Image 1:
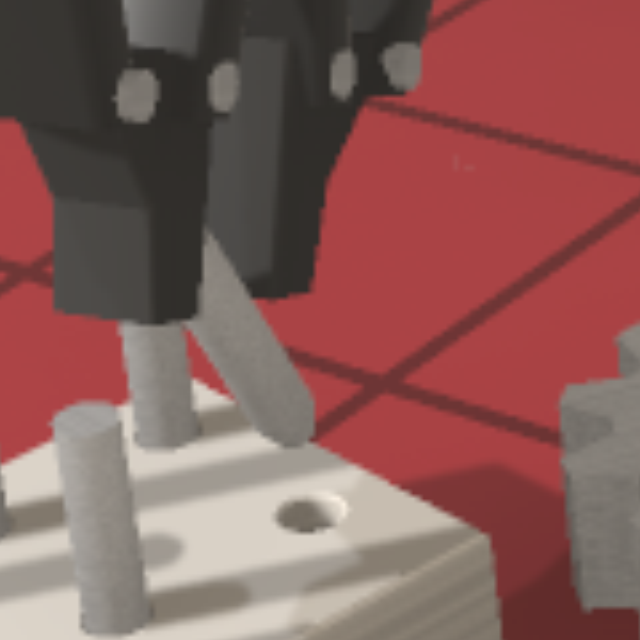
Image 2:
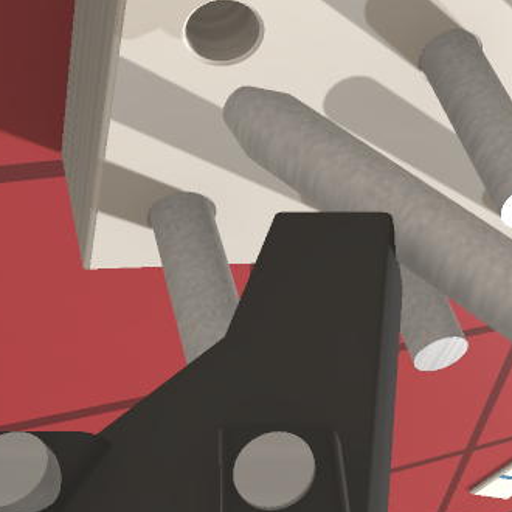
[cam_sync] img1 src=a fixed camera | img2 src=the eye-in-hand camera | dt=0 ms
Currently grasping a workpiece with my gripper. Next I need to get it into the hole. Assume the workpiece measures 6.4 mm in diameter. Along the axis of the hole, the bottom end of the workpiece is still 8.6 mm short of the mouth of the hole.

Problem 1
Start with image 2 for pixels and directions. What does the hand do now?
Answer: Tilt the workpiece's rear end 29° left and 2° toward the camera, pivoting on its tip. Move the workpiece 0.8 mm right and 0.9 mm toward the camera. Then guide it straight in.

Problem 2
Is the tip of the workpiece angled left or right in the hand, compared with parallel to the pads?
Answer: Left
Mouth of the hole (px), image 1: x=311, y=512
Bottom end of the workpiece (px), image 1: x=295, y=431
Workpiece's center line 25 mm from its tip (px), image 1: x=205, y=290
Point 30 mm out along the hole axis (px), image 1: x=274, y=239
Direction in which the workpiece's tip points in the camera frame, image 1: [0.32, 0.65, 0.69]
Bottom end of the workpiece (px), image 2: x=240, y=106
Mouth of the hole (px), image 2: x=223, y=33
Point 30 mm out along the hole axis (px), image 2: x=317, y=290
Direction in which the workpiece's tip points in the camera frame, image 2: [-0.78, -0.54, 0.33]
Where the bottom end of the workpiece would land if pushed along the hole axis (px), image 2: x=218, y=43
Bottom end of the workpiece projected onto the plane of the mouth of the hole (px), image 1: x=306, y=507
